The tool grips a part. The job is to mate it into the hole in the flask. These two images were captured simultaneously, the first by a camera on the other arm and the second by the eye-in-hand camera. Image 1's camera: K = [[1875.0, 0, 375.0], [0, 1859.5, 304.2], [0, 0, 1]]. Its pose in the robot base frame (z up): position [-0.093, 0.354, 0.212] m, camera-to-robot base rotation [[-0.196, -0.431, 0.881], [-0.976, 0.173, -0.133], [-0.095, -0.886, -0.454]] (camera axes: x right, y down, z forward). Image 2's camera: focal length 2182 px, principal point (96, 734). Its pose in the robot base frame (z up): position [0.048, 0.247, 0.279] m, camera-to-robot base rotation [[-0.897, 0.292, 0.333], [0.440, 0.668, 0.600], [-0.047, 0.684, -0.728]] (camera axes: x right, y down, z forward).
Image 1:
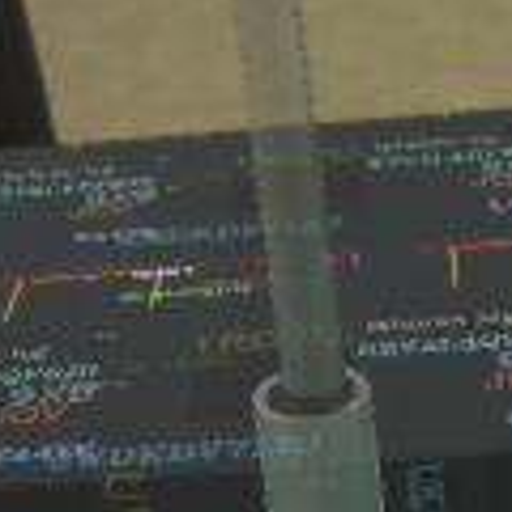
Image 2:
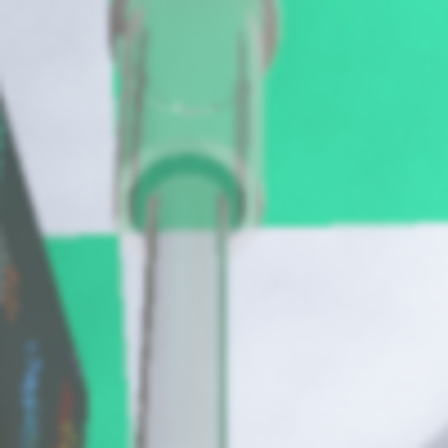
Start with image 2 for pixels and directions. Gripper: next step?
It's lined up and straight, so guide it straight in.
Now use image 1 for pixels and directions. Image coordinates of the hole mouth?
(311, 393)
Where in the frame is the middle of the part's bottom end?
(315, 380)
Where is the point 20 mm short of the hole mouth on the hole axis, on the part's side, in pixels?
(290, 235)
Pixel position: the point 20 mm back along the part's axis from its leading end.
(294, 220)
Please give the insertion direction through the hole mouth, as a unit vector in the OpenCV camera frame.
[0.10, 0.89, 0.45]
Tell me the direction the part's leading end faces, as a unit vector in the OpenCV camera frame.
[0.10, 0.88, 0.46]
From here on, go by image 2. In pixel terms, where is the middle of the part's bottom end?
(187, 210)
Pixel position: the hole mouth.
(186, 206)
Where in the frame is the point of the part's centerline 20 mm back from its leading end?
(184, 337)
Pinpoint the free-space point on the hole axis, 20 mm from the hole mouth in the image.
(182, 332)
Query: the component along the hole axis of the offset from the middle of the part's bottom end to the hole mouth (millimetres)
2 mm
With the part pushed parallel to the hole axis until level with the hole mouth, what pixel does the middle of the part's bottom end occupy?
(188, 199)
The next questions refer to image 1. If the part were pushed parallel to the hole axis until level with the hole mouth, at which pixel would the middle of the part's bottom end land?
(317, 394)
